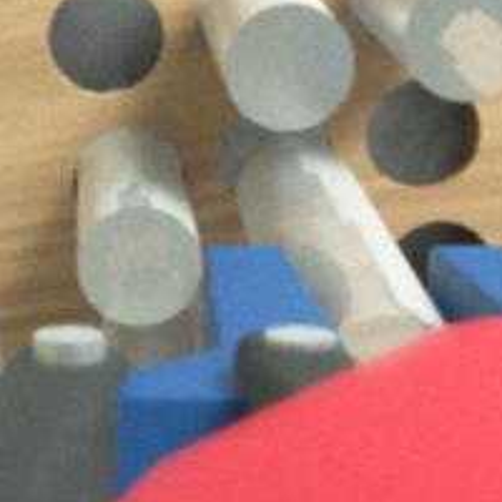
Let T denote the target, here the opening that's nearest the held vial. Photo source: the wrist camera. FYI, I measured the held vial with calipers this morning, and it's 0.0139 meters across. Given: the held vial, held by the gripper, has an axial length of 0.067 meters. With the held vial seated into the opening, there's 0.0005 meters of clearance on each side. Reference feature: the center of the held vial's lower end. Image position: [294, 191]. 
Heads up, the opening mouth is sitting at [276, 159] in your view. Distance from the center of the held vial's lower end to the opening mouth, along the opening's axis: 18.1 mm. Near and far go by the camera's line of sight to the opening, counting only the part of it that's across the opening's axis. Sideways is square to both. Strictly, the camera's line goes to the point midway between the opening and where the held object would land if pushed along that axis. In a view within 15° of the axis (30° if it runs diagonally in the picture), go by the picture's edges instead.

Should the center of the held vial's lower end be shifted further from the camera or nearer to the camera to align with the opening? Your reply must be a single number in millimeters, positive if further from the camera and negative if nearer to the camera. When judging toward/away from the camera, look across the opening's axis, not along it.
0.2
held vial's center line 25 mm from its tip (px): [322, 250]
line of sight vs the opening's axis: 15 degrees
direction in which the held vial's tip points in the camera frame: [0.00, -0.32, 0.95]
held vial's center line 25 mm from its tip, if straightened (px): [322, 250]
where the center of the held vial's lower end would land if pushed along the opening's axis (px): [278, 156]
